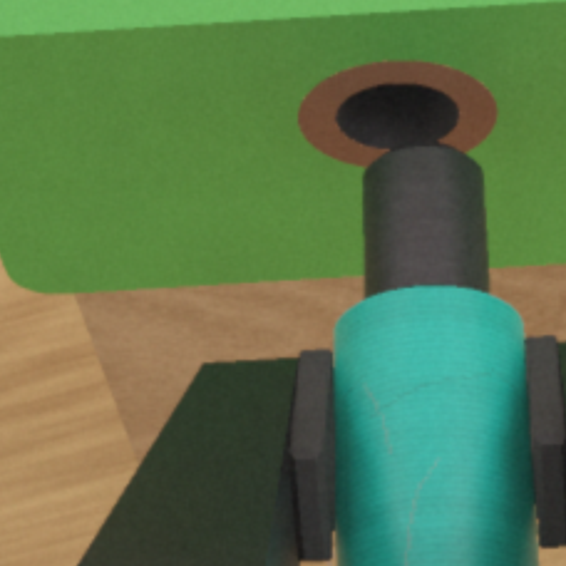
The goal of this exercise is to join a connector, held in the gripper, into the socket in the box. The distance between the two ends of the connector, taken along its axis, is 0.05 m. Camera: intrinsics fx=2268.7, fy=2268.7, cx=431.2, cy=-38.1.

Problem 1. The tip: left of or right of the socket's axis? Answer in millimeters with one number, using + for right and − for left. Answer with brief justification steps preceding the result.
Tip at (422, 163), socket at (397, 116)
Gap along the axis ≈ 4.3 mm
Pushed straight in, it lands at (420, 114)
Its miss has a component of 22.7 px right
Scale that way ≈ 13.22 px/mm
Offset = 22.7 / 13.22 = 1.7 mm
=> 1.7
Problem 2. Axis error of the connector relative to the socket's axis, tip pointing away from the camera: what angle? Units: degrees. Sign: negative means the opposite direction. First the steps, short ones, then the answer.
Tip at (422, 163)
20 mm back along its center line: (431, 410)
If it were straight, that would be at (433, 410)
The difference has a component of 0.0 px towards the camera
At about 6.34 px/mm, that's 0.0 / 6.34 = 0.0 mm
Its tail end leans asin(0.0 / 20) = 0° that way
=> 0
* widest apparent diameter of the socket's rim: 124 px
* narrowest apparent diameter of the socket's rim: 67 px
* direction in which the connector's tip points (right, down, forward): [-0.03, -0.80, 0.60]
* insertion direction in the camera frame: [-0.04, -0.80, 0.60]
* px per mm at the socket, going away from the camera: 7.2
